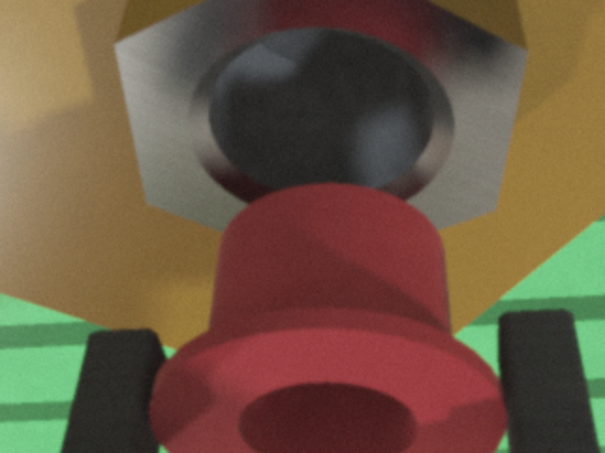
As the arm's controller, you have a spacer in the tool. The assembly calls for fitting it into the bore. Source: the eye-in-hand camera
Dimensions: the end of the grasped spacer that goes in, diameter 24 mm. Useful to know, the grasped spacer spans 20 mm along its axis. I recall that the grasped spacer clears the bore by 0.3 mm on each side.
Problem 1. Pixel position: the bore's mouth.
(320, 134)
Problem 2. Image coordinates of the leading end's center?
(331, 260)
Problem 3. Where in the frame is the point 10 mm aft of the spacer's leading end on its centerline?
(329, 340)
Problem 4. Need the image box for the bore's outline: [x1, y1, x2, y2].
[206, 44, 435, 210]
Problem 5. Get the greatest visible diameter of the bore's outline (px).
229
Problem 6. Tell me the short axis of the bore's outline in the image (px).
165
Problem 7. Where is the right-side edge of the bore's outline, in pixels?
(435, 138)
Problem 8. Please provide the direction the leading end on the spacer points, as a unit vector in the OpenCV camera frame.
[0.02, -0.71, 0.70]
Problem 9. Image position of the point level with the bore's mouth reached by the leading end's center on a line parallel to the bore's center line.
(333, 190)
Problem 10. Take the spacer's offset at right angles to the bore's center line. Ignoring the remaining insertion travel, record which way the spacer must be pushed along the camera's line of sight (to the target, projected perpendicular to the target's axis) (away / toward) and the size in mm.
Toward, 9 mm
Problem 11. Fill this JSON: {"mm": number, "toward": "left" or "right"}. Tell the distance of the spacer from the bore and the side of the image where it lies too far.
{"mm": 2, "toward": "right"}
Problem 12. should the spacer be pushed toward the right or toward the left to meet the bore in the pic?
toward the left
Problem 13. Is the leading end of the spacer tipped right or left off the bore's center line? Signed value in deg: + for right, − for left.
-0.2
